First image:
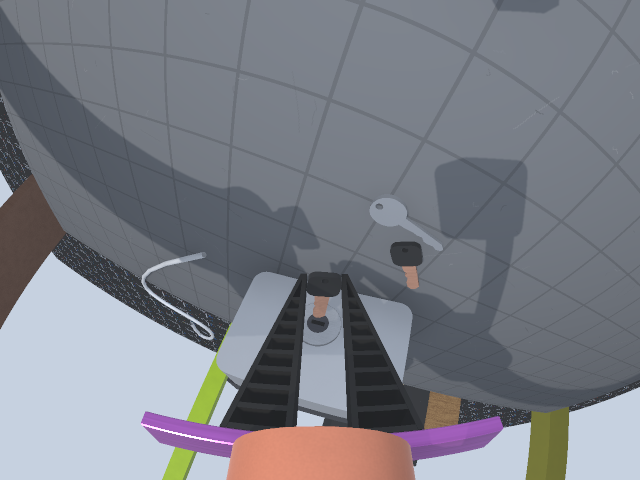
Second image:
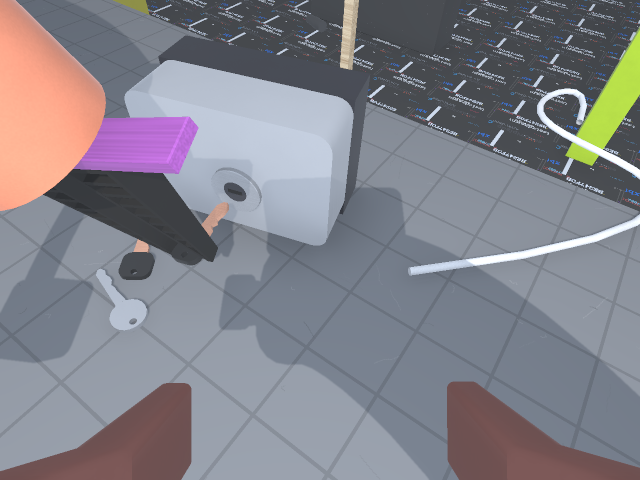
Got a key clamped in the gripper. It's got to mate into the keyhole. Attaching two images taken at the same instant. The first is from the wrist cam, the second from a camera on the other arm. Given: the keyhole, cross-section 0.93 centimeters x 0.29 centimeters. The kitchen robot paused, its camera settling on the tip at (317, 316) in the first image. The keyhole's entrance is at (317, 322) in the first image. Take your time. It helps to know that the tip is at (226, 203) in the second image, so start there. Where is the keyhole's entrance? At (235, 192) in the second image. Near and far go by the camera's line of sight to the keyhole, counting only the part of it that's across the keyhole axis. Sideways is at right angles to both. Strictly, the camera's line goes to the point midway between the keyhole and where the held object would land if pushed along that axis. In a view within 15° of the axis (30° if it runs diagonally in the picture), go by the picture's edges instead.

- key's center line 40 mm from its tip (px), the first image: (325, 278)
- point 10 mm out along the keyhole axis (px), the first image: (317, 316)
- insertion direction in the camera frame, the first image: [0.01, 0.66, 0.76]
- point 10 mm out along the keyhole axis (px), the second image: (227, 203)
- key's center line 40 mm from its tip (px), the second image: (185, 256)
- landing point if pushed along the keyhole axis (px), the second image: (235, 191)
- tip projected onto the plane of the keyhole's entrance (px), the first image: (317, 323)

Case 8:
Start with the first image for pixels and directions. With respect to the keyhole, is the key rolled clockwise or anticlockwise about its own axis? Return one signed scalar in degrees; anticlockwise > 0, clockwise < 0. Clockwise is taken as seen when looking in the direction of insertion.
15.2

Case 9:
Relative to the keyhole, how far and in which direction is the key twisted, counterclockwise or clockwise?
It's twisted 15.2° counterclockwise.

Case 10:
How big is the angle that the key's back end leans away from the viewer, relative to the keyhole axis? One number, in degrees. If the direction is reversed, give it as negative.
3.4

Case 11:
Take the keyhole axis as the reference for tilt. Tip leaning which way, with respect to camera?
Toward the camera.
